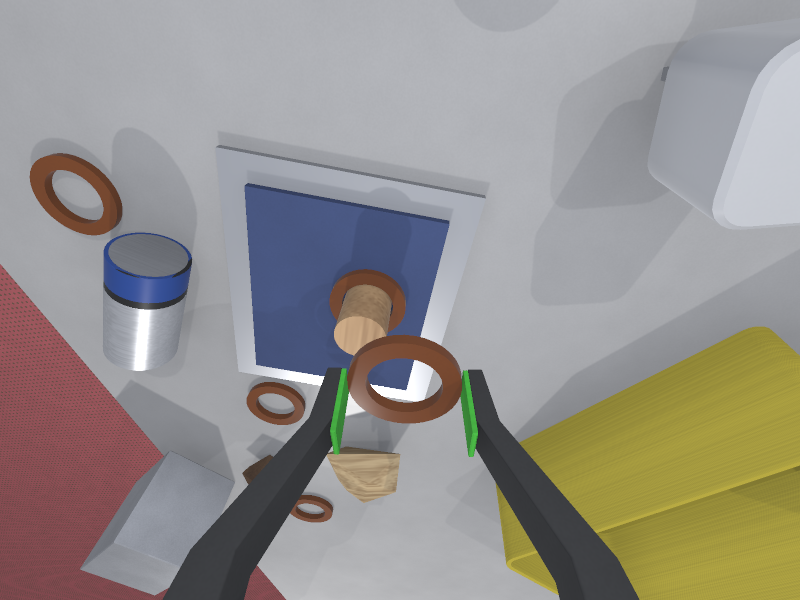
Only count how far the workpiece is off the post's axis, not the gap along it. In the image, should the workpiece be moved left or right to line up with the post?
Left
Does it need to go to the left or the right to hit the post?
left
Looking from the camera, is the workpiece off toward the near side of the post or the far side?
Near side
